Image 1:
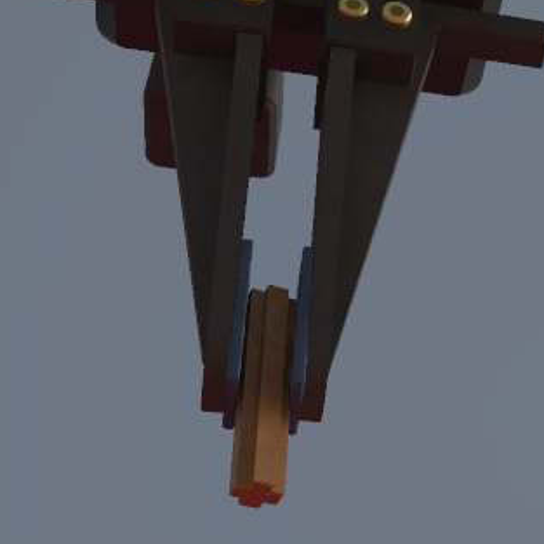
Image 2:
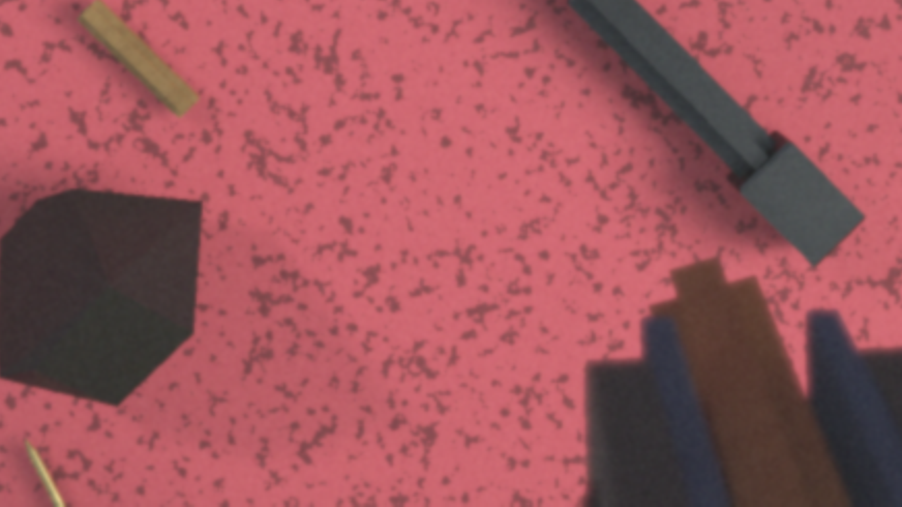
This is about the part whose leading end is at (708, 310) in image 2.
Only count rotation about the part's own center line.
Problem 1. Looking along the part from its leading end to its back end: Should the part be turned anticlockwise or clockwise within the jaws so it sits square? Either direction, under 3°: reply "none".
Anticlockwise
